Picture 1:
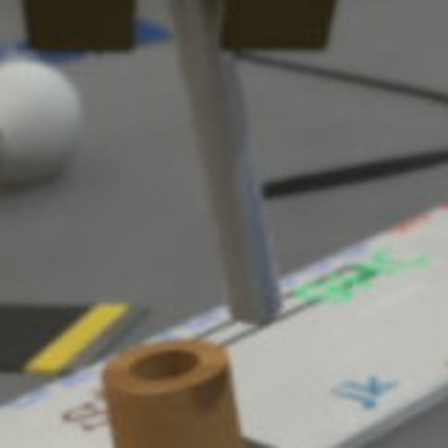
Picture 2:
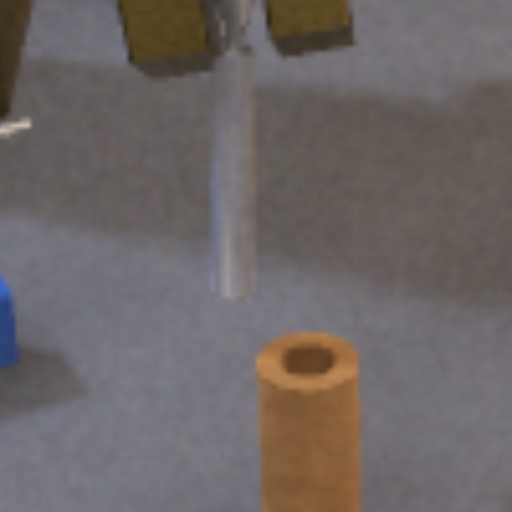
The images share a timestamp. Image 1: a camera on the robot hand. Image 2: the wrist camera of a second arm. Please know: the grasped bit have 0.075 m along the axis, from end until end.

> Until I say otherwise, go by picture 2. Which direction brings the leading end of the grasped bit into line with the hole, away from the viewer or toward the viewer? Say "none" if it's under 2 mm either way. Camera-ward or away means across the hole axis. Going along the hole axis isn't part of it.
Toward

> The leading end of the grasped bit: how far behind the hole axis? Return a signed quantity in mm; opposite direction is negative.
6

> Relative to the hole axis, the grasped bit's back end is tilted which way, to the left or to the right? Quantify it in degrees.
Right, 3 deg

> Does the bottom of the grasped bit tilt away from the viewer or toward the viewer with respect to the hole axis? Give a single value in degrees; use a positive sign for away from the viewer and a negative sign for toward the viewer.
-6
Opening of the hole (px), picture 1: (164, 364)
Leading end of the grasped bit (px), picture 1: (257, 314)
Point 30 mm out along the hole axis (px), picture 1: (116, 77)
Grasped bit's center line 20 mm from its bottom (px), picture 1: (218, 121)
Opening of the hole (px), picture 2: (307, 360)
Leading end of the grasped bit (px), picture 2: (231, 295)
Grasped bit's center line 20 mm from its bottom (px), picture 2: (232, 151)
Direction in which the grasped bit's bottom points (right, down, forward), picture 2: [-0.02, 0.97, 0.26]
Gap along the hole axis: 6 mm
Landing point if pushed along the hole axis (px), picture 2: (233, 335)
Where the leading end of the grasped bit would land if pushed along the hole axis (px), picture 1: (266, 374)
